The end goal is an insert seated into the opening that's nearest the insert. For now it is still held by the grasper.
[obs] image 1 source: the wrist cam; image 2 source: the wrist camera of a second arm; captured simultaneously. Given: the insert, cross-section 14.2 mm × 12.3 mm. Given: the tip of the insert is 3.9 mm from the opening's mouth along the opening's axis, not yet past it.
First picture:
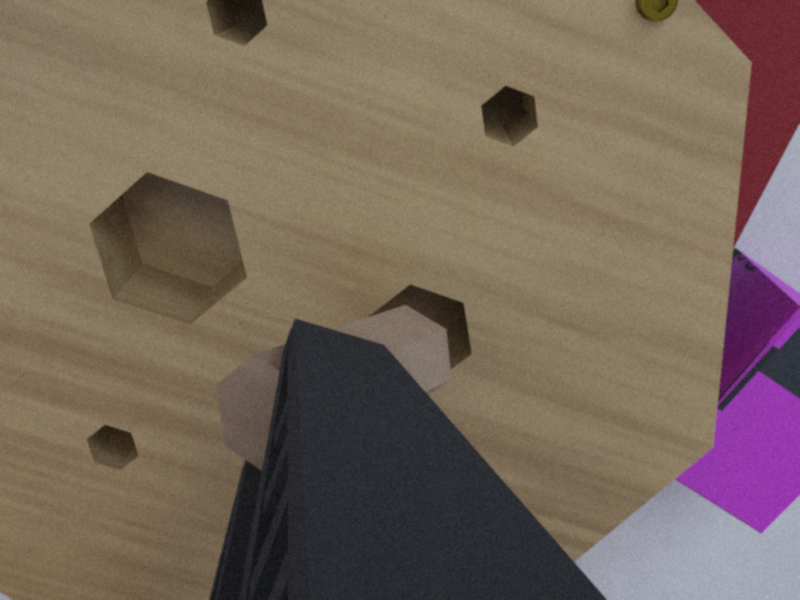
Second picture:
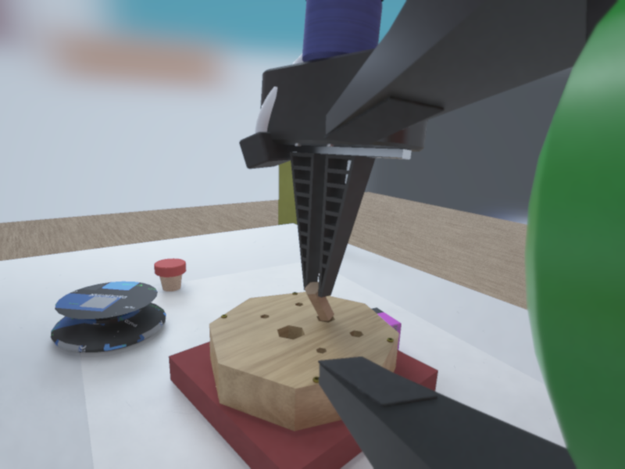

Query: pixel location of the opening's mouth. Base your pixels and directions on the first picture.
[419, 336]
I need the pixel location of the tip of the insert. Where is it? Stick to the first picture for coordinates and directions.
[410, 353]
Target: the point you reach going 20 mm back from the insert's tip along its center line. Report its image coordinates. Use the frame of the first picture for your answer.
[331, 387]
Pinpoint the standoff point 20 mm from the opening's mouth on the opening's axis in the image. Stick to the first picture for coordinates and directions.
[421, 400]
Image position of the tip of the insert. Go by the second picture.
[326, 314]
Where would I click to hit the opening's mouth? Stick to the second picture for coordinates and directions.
[325, 318]
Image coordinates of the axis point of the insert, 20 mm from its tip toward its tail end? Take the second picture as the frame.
[318, 299]
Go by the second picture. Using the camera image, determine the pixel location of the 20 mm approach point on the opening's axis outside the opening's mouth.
[326, 296]
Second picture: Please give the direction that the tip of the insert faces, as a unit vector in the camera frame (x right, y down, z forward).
[0.34, 0.73, 0.59]
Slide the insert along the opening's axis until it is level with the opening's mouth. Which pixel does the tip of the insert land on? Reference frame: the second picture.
[326, 318]
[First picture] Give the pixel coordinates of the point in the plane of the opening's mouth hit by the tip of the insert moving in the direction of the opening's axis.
[410, 342]
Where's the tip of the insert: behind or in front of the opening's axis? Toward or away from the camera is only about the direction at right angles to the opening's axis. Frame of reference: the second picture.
In front
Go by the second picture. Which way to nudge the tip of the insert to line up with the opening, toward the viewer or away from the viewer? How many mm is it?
2 mm away
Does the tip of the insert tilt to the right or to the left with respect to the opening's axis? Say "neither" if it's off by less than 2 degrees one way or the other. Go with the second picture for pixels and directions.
Right
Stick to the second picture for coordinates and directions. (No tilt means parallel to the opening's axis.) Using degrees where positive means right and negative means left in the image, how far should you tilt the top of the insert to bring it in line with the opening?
21°
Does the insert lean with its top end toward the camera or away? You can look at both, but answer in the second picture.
toward
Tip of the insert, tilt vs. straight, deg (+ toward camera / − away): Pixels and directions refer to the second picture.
-24°
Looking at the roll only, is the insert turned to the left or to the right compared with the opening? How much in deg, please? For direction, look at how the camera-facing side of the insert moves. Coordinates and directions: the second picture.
0 degrees
